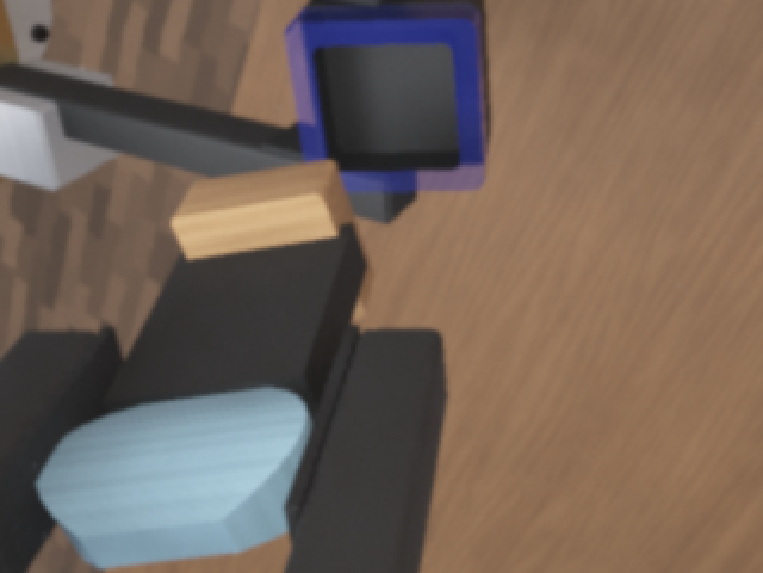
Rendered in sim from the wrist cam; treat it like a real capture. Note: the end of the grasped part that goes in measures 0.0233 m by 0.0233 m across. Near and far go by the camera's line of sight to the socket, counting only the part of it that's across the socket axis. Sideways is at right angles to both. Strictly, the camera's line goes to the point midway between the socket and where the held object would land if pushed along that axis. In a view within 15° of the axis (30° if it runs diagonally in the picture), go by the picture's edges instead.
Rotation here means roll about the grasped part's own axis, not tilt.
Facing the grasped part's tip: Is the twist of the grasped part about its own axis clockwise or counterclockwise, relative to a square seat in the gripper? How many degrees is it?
9° clockwise
